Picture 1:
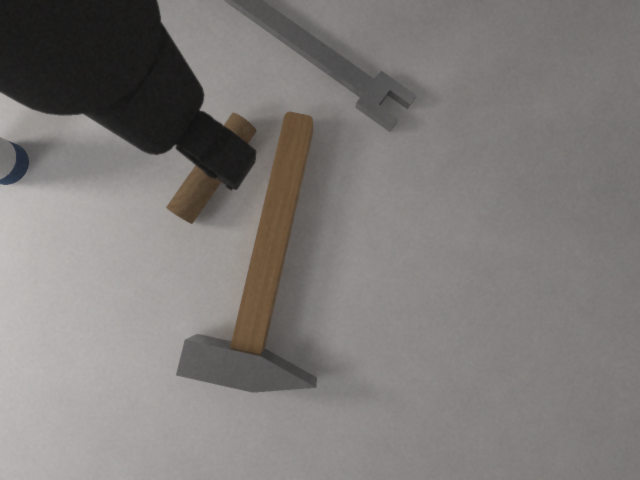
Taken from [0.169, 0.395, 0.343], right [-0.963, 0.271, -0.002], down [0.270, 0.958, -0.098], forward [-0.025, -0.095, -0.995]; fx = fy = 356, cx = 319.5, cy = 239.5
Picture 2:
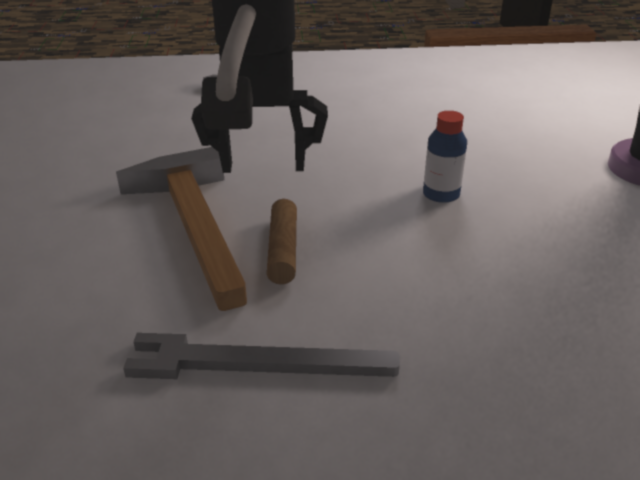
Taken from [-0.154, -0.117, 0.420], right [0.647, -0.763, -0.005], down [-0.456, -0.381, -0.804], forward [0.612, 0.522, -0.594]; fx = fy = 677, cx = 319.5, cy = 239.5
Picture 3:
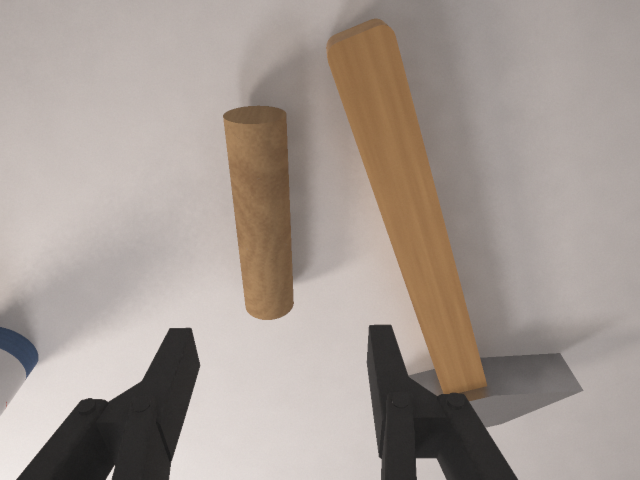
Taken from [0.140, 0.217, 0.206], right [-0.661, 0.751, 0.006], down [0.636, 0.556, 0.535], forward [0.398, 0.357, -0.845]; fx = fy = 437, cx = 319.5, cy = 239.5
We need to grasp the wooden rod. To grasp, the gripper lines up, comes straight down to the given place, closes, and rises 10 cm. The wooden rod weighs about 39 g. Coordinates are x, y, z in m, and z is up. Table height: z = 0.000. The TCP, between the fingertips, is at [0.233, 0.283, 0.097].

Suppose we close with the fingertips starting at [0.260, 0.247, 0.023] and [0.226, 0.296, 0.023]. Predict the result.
It slips out of the fingers as they lift.
